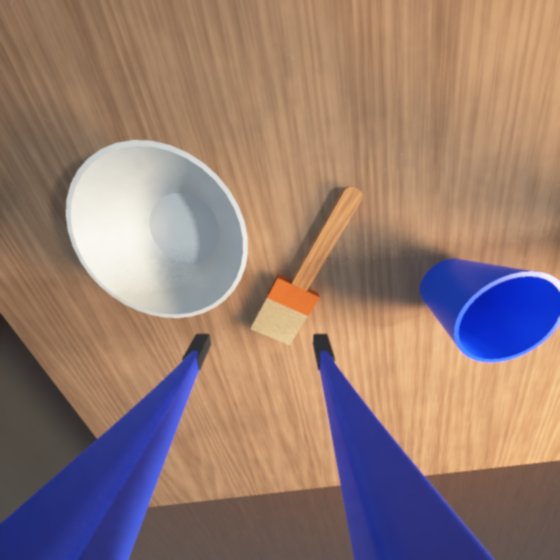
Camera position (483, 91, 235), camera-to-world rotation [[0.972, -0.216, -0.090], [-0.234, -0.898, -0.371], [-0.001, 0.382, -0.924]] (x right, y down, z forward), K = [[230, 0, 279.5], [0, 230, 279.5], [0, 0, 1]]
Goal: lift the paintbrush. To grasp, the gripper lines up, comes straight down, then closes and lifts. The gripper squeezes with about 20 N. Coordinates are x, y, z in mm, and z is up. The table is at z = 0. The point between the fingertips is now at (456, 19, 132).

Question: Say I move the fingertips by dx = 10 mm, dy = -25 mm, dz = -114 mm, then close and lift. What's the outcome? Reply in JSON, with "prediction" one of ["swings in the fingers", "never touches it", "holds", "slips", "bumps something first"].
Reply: {"prediction": "never touches it"}

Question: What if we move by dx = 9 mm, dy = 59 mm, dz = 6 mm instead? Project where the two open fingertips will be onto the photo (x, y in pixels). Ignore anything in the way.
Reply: (178, 231) and (309, 231)

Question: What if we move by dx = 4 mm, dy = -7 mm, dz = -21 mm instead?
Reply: (230, 326) and (317, 326)
